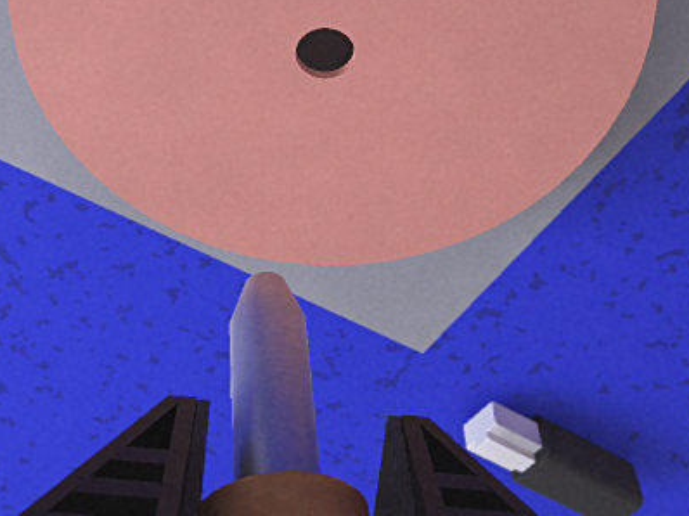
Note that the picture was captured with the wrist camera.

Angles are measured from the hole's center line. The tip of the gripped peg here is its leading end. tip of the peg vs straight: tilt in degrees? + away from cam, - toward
-9°
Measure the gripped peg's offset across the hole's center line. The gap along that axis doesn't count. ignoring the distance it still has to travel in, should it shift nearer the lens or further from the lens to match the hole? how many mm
nearer the lens, 4 mm
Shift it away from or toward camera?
Toward
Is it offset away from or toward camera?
Away
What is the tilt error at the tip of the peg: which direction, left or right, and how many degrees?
Left, 6°
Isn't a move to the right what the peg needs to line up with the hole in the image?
Yes
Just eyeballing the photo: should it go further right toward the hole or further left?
It should go further right.
